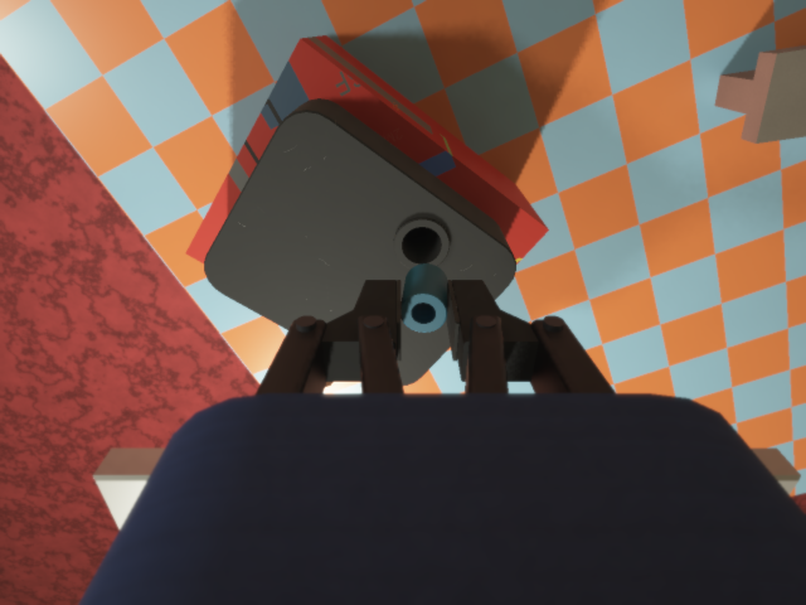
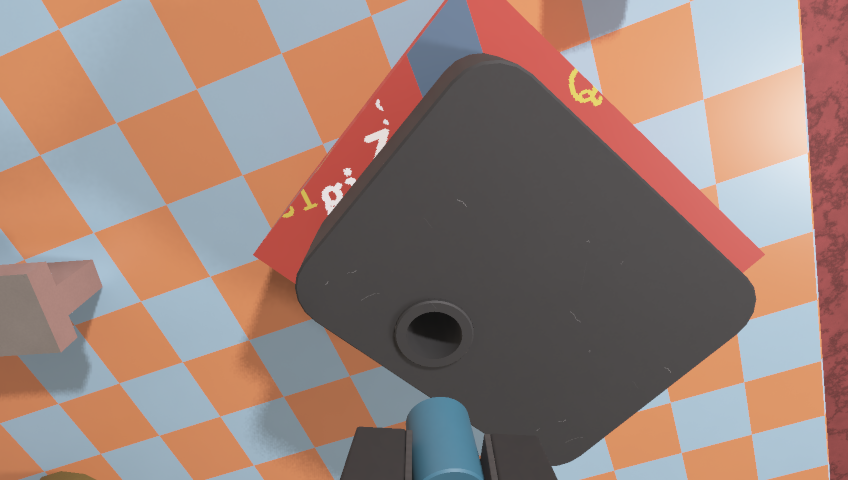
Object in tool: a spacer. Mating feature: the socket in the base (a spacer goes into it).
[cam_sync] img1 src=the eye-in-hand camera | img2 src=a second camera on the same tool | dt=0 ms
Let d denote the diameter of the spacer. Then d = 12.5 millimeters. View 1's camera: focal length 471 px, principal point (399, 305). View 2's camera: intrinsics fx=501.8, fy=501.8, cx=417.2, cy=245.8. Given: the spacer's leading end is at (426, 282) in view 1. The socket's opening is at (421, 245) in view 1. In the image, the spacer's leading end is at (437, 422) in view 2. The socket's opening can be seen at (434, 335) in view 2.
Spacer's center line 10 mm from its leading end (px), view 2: (444, 462)
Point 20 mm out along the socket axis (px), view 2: (437, 389)
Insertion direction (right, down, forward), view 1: [0.00, -0.51, 0.86]

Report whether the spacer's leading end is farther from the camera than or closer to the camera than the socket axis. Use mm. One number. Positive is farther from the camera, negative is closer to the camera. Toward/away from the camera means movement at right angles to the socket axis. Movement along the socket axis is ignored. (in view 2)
0.7

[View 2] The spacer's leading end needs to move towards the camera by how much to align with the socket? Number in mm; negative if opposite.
0.7
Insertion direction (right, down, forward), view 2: [0.00, -0.40, 0.92]
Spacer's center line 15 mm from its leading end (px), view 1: (423, 309)
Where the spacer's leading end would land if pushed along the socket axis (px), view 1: (422, 243)
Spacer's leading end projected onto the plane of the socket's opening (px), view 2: (433, 338)
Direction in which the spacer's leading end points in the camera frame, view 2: [-0.09, -0.41, 0.91]

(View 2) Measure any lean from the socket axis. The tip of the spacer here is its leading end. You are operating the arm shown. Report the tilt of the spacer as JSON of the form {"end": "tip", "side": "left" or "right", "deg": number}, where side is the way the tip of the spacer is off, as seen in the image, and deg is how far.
{"end": "tip", "side": "left", "deg": 5}

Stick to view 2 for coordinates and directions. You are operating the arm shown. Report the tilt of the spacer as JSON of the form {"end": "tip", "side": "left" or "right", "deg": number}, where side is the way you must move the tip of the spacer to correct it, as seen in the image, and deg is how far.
{"end": "tip", "side": "right", "deg": 5}

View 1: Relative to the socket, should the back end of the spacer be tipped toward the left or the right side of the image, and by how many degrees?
Toward the right side, 5 degrees
